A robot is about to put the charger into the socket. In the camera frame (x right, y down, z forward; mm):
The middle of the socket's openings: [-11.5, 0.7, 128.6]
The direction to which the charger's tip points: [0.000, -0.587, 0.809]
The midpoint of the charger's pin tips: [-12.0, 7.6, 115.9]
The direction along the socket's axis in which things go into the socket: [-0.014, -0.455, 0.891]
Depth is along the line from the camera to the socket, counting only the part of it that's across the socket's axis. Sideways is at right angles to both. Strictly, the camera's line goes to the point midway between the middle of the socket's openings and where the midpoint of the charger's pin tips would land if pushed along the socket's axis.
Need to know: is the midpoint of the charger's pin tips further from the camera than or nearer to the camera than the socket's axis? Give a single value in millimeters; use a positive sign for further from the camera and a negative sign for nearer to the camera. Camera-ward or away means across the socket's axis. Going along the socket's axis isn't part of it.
0.6
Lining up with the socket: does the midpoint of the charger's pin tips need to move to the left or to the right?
Right
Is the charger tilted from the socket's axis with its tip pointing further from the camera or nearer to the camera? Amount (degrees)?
Nearer, 9°
